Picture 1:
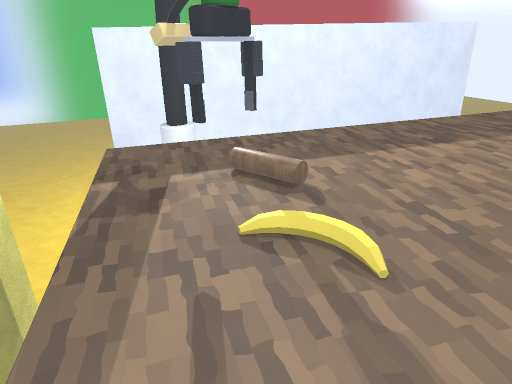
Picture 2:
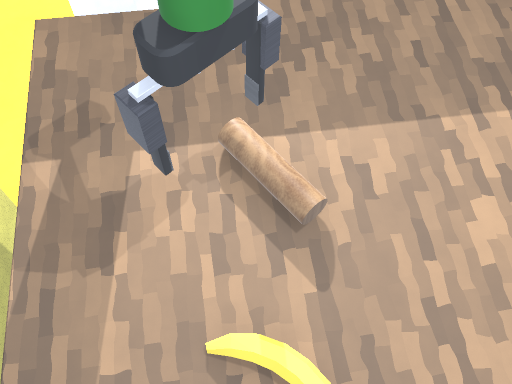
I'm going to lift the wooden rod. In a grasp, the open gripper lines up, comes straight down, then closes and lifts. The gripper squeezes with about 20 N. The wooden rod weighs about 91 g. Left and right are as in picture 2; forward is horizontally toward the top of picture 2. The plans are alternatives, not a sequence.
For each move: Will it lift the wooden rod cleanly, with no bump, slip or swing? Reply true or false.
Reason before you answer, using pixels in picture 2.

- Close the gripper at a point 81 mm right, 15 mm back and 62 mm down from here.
Open fingertips: (256, 209) and (326, 149)
Their height above the table: 41 mm
Way in: clear.
Between the pads: nothing. They close 4 mm short of it.
Answer: false

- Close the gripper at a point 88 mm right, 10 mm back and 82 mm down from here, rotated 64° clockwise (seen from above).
Open fingertips: (251, 170) and (344, 199)
Their height above the table: 21 mm
Way in: a finger hits the wooden rod at (254, 156).
Answer: false

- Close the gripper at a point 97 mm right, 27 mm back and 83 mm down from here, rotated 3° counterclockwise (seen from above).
Open fingertips: (272, 231) and (337, 168)
Their height above the table: 20 mm
Way in: clear.
The fingers overlap it by 17 mm from their tips.
Width at the pads: 37 mm
Once gripped, the pads press on it about 5° from head-on.
Weight: about 91 g
Center of mass: (270, 169), 52 mm horizontally from the middle of where it's gripped
The pads can hold that.
Answer: true

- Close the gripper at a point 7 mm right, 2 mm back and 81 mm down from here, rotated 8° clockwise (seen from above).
Open fingertips: (181, 201) and (261, 153)
Their height above the table: 22 mm
Way in: a finger hits the wooden rod at (267, 151).
Answer: false

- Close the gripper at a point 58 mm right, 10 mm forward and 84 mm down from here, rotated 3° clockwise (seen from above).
Open fingertips: (232, 196) and (303, 143)
Their height above the table: 19 mm
Way in: clear.
The fingers overlap it by 19 mm from their tips.
Width at the pads: 36 mm
Once gripped, the pads press on it about 5° from head-on.
Weight: about 91 g
Center of mass: (270, 169), 1 mm horizontally from the middle of where it's gripped
The pads can hold that.
Answer: true

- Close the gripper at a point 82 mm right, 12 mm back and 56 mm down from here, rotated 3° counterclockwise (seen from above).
Open fingertips: (258, 206) and (326, 142)
Their height above the table: 47 mm
Way in: clear.
Between the pads: nothing. They close 9 mm short of it.
Answer: false

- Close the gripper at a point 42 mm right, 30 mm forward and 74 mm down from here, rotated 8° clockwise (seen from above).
Open fingertips: (215, 173) and (292, 126)
Their height above the table: 29 mm
Way in: clear.
The fingers overlap it by 9 mm from their tips.
They meet a corner or a slope.
That's too steep for friction to hold.
Answer: false

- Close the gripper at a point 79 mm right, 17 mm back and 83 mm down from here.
Open fingertips: (254, 221) and (322, 161)
Their height above the table: 20 mm
Way in: clear.
The fingers overlap it by 18 mm from their tips.
Width at the pads: 37 mm
Once gripped, the pads press on it about 5° from head-on.
Weight: about 91 g
Center of mass: (270, 169), 33 mm horizontally from the middle of where it's gripped
The pads can hold that.
Answer: true
